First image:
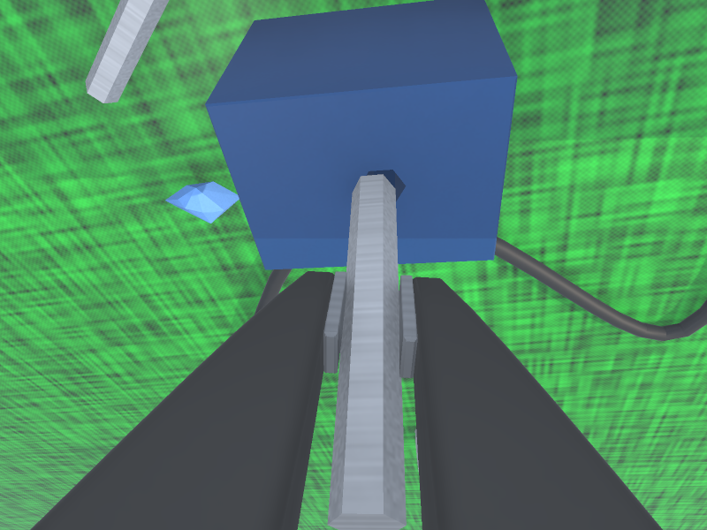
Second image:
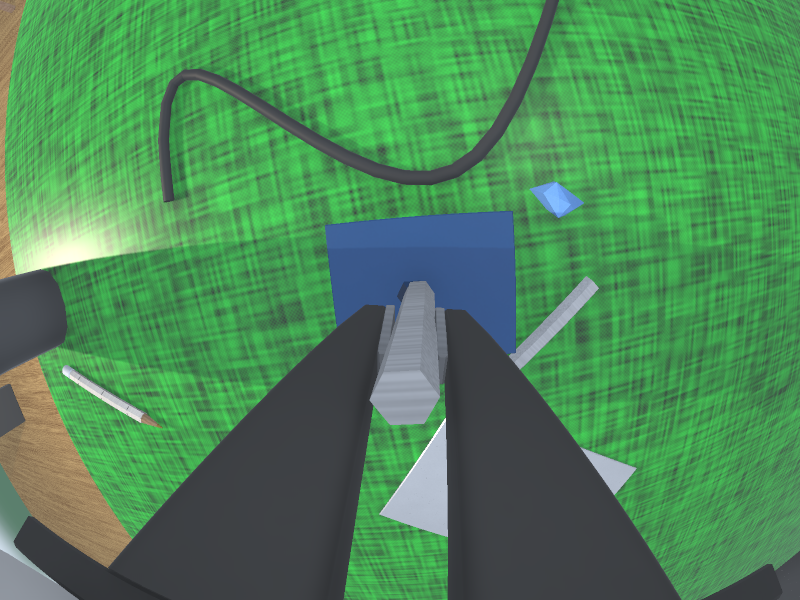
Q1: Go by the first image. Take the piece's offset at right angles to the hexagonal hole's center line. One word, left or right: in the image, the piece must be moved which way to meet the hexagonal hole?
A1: right
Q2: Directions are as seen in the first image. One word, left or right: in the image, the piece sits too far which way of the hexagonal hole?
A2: left
